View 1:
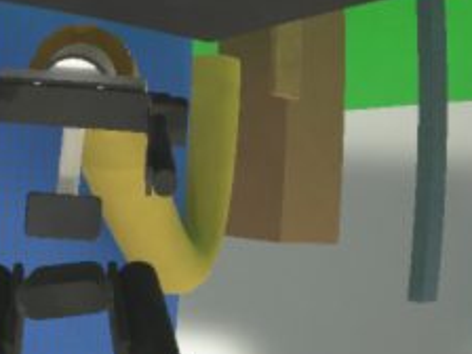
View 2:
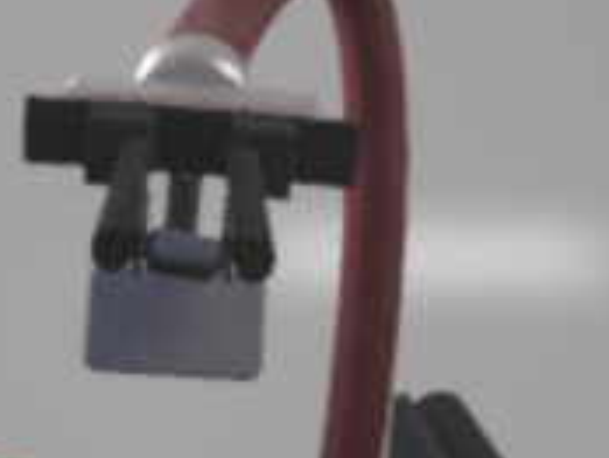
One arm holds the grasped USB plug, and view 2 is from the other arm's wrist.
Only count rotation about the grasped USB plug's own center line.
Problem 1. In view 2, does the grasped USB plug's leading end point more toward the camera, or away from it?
Toward
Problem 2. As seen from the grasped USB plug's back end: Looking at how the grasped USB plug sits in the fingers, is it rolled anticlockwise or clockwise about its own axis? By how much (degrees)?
Anticlockwise, 5.7 degrees
